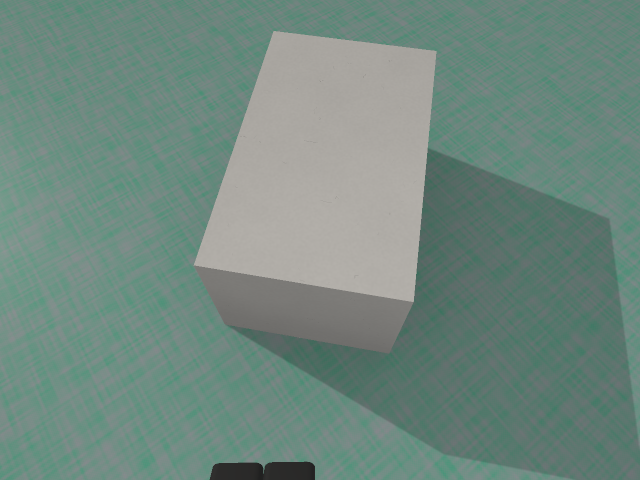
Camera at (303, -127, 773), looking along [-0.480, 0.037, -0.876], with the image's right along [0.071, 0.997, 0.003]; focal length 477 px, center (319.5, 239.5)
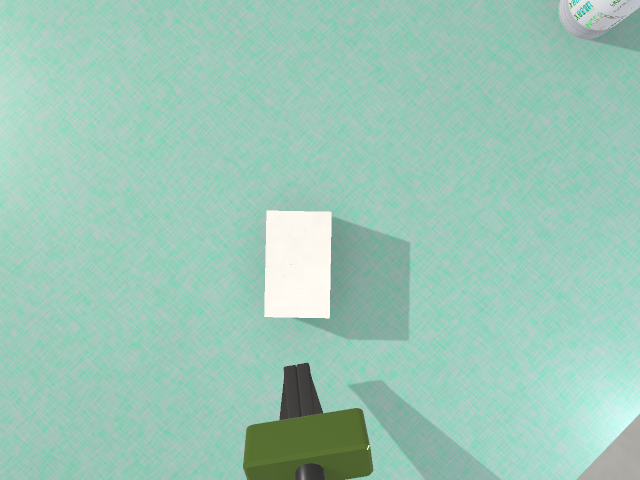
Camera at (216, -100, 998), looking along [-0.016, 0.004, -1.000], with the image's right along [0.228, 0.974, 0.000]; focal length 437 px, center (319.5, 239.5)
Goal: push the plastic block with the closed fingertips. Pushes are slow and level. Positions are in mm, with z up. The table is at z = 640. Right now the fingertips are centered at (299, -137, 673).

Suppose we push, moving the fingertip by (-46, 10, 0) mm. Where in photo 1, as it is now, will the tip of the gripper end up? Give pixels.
(305, 256)

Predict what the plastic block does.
It slides along with almost no turn.

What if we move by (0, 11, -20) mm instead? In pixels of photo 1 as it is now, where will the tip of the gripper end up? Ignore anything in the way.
(321, 479)
